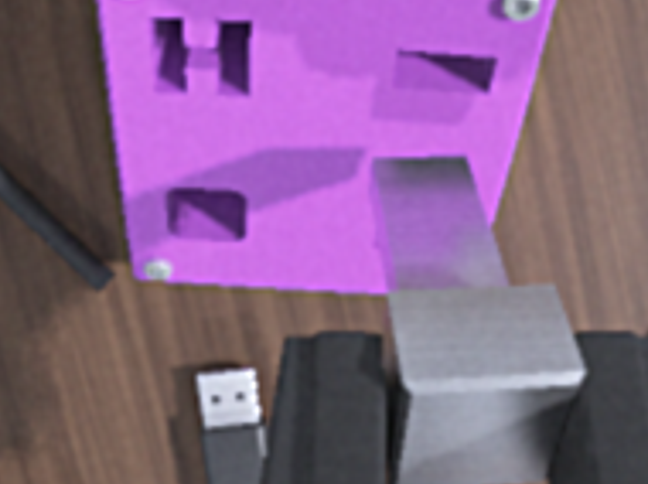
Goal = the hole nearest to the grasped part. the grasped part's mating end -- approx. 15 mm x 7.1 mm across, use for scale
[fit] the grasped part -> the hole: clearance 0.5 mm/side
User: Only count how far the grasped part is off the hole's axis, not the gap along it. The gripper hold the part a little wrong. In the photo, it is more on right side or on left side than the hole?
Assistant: Left side
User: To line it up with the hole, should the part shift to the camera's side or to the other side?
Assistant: the camera's side
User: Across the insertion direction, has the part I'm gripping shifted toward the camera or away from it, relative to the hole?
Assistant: It has shifted away from the camera.
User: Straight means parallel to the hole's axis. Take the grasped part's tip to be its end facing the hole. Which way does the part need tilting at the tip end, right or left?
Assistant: Right
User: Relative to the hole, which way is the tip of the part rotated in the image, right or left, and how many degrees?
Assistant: Left, 7 degrees
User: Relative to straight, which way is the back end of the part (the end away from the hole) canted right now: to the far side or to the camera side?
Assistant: Camera side
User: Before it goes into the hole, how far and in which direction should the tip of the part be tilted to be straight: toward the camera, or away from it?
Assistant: 9° toward the camera
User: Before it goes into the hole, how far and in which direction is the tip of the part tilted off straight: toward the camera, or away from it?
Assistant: 9° away from the camera
